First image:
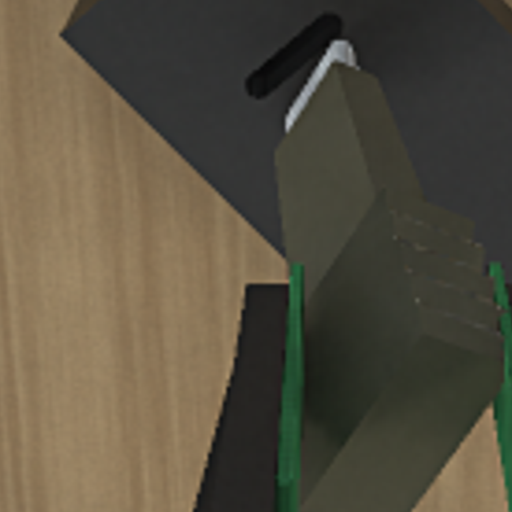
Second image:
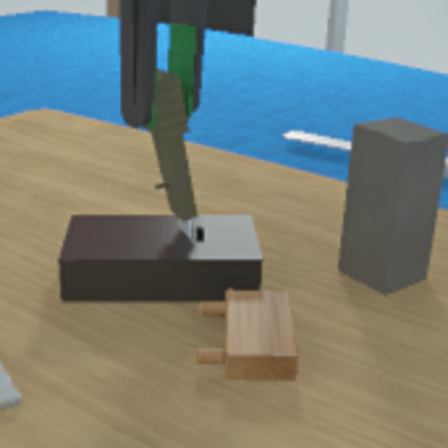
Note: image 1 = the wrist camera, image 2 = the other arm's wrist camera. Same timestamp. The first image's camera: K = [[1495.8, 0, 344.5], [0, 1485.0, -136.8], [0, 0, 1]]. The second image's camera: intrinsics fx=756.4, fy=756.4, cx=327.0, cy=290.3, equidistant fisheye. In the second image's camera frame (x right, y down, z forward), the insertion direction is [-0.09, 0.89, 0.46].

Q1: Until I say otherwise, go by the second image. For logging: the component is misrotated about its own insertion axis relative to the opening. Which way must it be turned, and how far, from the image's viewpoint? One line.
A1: clockwise 19 degrees
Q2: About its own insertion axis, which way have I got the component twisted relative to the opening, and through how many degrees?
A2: Counterclockwise, through 19 degrees.
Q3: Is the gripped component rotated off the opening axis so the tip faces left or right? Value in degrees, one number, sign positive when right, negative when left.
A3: 13
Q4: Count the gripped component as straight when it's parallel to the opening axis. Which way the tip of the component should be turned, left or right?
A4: It should be turned to the left.
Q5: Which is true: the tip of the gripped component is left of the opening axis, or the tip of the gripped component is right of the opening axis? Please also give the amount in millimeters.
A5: Left, 4.4 mm
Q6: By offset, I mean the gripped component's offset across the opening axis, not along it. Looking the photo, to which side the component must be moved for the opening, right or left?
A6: Right
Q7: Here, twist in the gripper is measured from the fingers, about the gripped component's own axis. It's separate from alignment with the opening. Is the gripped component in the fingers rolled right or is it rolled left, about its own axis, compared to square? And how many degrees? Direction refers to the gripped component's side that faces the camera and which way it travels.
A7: Left, 30°
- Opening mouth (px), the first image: (293, 55)
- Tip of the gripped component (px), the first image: (317, 83)
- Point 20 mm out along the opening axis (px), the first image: (288, 120)
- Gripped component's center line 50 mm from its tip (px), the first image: (384, 359)
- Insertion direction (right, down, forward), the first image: [0.00, -0.24, 0.97]
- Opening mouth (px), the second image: (199, 234)
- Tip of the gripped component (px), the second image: (187, 231)
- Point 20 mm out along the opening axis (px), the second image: (200, 184)
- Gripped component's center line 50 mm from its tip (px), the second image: (160, 104)
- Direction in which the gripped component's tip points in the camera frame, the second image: [0.12, 0.87, 0.49]
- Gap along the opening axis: 1.0 mm
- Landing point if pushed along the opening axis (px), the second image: (187, 234)
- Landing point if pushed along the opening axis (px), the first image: (317, 80)
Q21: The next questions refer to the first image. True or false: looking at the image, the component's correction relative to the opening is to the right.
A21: False
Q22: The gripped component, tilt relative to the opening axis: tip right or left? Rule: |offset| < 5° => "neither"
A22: Left
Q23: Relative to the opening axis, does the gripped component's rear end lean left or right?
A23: Right
